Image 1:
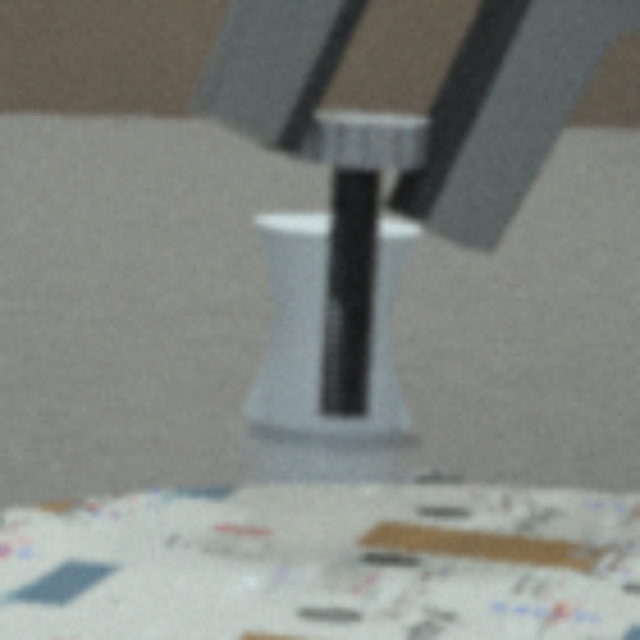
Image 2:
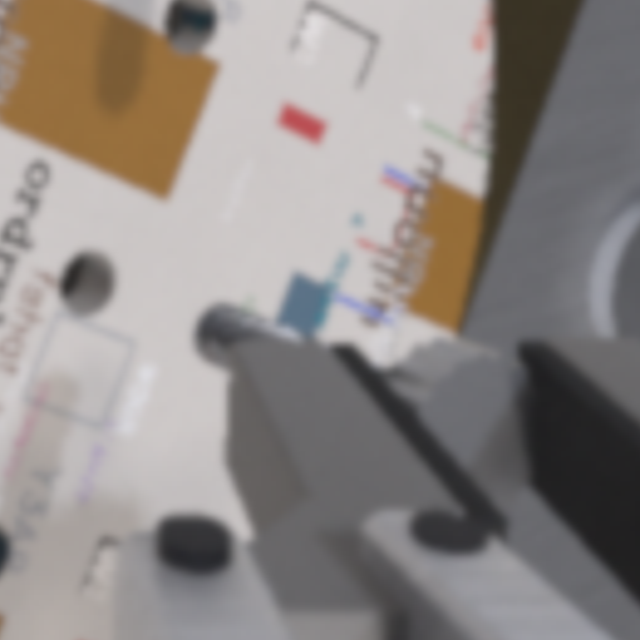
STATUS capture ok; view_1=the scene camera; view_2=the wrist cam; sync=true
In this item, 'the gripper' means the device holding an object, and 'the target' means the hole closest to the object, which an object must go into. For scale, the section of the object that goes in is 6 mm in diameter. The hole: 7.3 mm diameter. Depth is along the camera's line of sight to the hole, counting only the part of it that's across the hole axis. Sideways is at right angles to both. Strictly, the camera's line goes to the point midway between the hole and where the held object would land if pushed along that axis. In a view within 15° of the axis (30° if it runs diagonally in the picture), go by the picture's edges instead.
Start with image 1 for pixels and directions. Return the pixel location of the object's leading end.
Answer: x=343, y=416
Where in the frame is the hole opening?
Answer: x=329, y=615
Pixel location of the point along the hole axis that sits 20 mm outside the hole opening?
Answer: x=341, y=427
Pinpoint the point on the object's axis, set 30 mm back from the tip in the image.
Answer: x=359, y=131
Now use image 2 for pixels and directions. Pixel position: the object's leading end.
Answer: x=216, y=332
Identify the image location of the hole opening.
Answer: x=87, y=283
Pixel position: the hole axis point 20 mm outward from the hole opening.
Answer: x=207, y=335
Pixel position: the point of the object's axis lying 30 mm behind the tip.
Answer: x=462, y=438
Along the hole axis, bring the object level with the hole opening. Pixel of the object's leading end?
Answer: x=87, y=277
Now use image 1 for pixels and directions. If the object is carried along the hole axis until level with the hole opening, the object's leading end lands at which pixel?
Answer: x=330, y=616
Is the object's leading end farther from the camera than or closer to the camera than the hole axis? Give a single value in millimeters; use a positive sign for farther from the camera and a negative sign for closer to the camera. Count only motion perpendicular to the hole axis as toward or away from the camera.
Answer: -0.6
